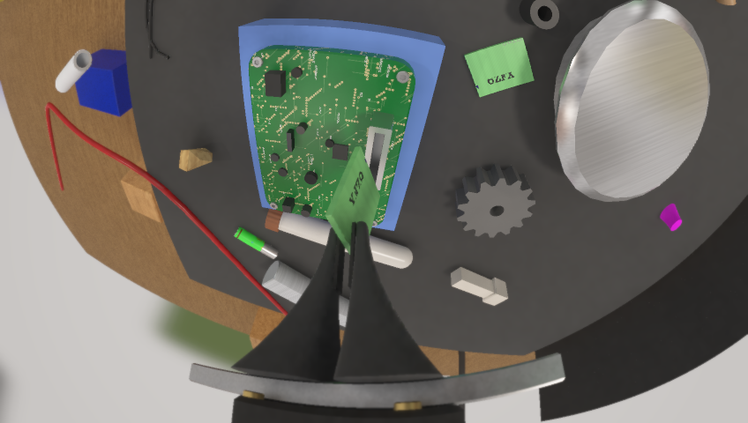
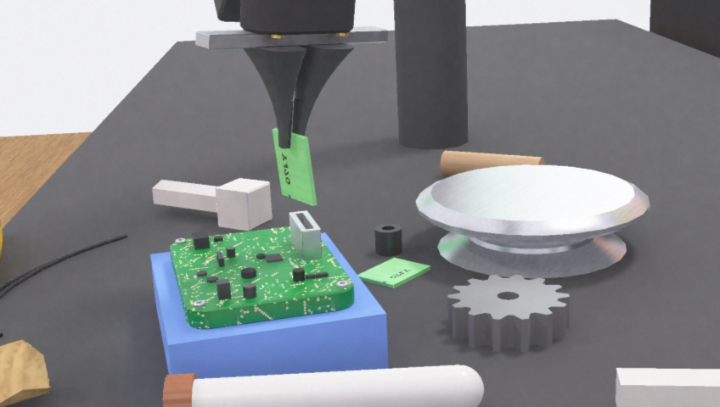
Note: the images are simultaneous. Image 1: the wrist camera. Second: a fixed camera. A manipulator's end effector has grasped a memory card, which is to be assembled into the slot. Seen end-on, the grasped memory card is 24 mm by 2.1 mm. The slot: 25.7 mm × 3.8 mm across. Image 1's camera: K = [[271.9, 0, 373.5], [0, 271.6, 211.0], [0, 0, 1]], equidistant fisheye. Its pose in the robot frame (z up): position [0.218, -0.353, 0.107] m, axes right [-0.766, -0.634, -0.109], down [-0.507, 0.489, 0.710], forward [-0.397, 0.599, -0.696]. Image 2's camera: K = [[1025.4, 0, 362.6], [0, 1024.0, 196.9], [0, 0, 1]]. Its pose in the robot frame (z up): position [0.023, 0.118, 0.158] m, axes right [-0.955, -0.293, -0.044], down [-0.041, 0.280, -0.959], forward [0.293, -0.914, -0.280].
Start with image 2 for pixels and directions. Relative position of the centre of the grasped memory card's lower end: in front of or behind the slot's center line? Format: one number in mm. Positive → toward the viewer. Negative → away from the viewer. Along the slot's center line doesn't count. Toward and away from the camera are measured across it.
-1.0
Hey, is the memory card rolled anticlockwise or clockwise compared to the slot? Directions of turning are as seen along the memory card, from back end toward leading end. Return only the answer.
Anticlockwise
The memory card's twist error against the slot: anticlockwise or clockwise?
The twist error is anticlockwise.
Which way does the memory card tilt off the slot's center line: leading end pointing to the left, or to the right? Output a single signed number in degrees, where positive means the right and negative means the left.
+4
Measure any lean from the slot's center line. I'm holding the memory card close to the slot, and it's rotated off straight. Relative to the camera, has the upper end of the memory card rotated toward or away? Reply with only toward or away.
toward
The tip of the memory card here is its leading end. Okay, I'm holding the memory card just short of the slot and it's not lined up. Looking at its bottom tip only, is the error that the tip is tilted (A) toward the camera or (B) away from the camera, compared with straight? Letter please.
B
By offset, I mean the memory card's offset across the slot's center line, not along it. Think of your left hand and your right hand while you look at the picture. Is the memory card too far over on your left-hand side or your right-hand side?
It's too far over on the left-hand side.
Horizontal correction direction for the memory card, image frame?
right
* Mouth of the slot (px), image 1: [375, 160]
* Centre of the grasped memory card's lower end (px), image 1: [368, 172]
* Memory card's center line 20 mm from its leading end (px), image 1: [355, 212]
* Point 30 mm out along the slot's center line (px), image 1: [365, 214]
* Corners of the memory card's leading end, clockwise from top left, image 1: [355, 146], [360, 145], [380, 195], [375, 196]
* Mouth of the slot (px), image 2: [304, 220]
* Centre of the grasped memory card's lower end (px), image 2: [299, 199]
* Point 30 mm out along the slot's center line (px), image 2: [300, 157]
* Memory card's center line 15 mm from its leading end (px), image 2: [294, 168]
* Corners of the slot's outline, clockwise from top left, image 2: [294, 213], [302, 212], [314, 228], [306, 229]
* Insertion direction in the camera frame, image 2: [0.04, 0.96, 0.28]
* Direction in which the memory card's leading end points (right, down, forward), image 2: [0.11, 0.93, 0.36]
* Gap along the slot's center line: 9.9 mm
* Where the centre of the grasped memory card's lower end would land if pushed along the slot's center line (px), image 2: [300, 220]
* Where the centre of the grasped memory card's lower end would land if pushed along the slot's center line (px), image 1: [371, 157]
